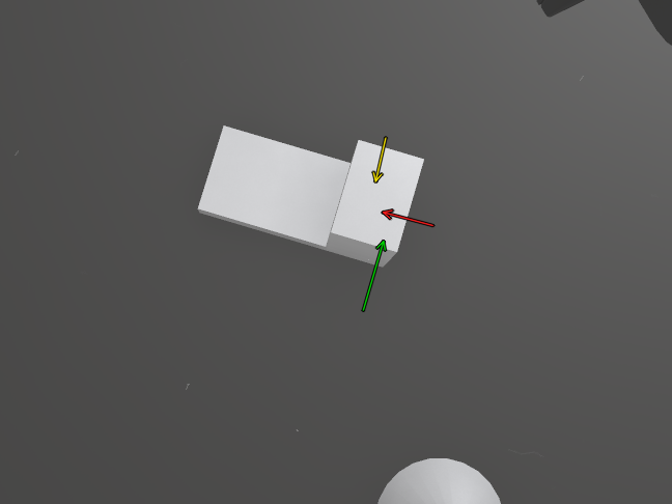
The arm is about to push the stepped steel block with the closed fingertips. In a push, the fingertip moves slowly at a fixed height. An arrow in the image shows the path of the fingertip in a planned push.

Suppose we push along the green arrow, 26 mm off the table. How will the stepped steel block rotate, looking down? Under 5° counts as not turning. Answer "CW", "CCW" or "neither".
CCW
